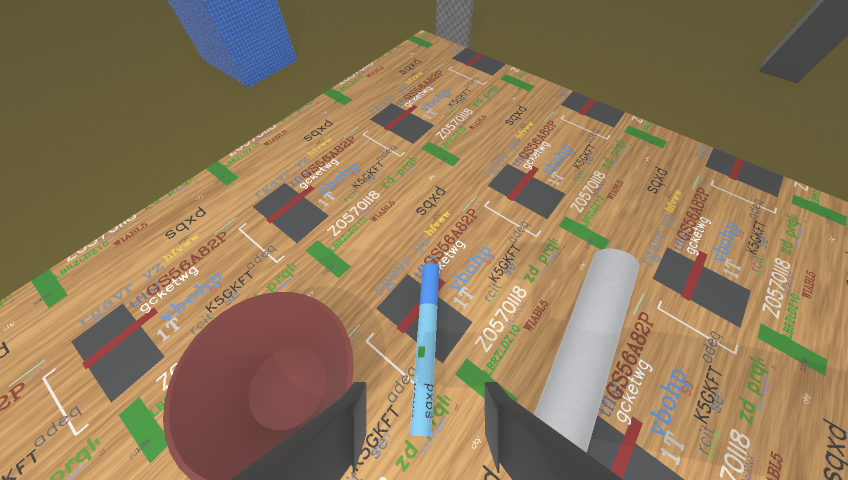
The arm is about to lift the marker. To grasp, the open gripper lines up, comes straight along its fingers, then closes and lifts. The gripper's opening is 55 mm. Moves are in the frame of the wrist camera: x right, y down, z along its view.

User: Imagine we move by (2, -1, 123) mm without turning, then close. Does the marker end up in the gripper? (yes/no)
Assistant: yes

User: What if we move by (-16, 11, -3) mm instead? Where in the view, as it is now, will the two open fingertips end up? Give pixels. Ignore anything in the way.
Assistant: (329, 435) and (450, 435)

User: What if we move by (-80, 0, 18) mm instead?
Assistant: (219, 389) and (324, 389)

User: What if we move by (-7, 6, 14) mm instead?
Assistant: (357, 406) and (465, 405)

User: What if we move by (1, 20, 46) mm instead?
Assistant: (381, 399) and (471, 399)

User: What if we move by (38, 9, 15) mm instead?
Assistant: (446, 409) and (553, 409)

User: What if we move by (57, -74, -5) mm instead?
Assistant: (491, 249) and (614, 248)

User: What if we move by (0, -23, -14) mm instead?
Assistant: (360, 370) and (490, 370)
